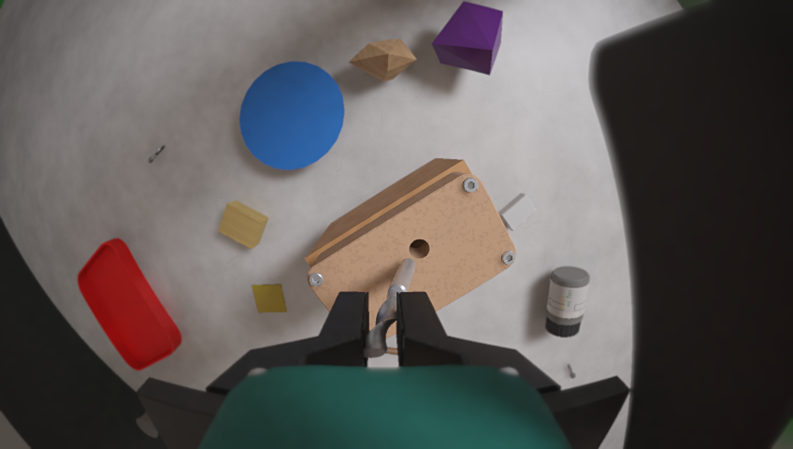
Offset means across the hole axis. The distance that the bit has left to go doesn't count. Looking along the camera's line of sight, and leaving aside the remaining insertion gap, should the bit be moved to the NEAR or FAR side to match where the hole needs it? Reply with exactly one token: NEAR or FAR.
NEAR

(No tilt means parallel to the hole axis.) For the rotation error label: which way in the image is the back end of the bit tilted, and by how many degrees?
Left, 12°

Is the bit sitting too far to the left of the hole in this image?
Yes

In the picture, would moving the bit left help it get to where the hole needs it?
No
